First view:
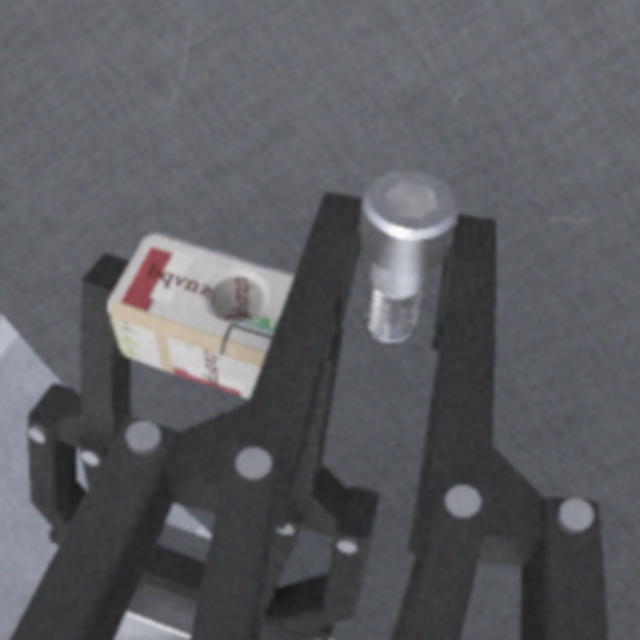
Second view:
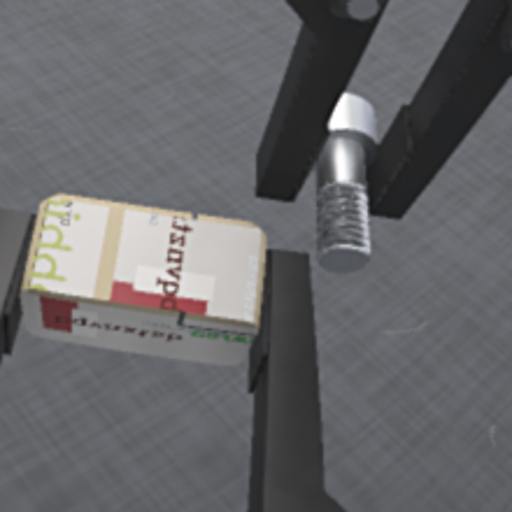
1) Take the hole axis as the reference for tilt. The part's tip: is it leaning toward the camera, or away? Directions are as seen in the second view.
toward

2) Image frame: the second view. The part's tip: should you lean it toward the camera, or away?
away

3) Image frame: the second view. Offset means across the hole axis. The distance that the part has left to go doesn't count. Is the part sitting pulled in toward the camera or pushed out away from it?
Pushed out away from the camera, 7.2 mm.

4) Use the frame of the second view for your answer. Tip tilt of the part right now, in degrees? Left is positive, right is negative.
-3°

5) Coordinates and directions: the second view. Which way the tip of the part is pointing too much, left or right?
It points too much to the right.

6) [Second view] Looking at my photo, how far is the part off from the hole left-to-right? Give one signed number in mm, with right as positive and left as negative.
+29.1 mm

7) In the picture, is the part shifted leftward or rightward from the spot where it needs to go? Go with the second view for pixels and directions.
It's shifted rightward.
